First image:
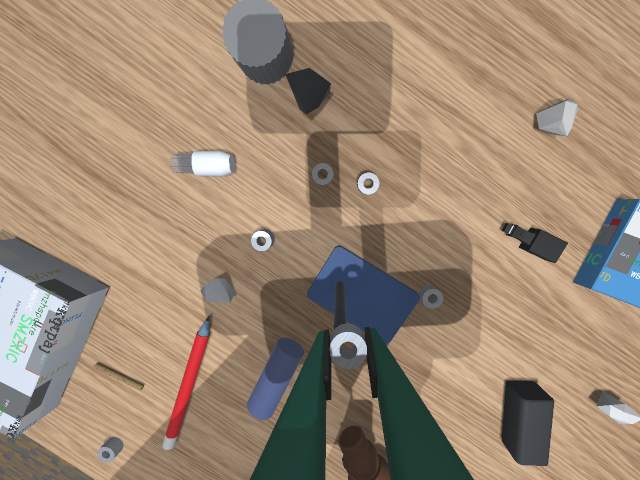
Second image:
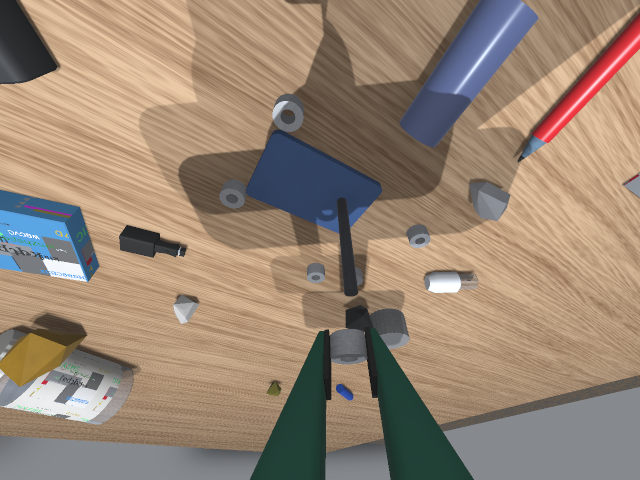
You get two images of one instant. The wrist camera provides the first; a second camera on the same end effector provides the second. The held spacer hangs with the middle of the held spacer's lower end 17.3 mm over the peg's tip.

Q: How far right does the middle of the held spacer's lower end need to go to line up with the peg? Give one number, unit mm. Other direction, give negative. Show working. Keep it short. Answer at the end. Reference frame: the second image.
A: Leading end at x=347, y=334, peg at x=351, y=292
Gap along the axis ≈ 17.3 mm
Pushed straight on, it lands at x=344, y=296
Its miss has a component of 7.5 px left
Scale that way ≈ 2.31 px/mm
Offset = 7.5 / 2.31 = 3.2 mm
=> 3.2
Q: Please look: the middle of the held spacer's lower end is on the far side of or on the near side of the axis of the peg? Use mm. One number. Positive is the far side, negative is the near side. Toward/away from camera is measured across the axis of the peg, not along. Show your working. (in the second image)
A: The second image: leading end at x=347, y=334, peg at x=351, y=292
The first image: leading end at x=347, y=340, peg at x=340, y=327
Let g be the gap along the axis, d the offset away from the second image's camera, and s the offset to the right in the second image
s ≈ -3.3 mm
In the second image it looks 16.1 mm out along the axis: 0.84 g + 0.54 d + 0.01 s = 16.1
In the first image it looks 4.8 mm out along the axis: 0.44 g - 0.9 d + 0.08 s = 4.8
Solving: g = 17.4 mm, d = 2.9 mm
=> 2.9
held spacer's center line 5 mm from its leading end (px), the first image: x=348, y=345
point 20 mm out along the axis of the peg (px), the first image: x=340, y=351
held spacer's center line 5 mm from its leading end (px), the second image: x=348, y=348
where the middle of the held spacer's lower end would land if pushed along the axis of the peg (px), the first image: x=346, y=321
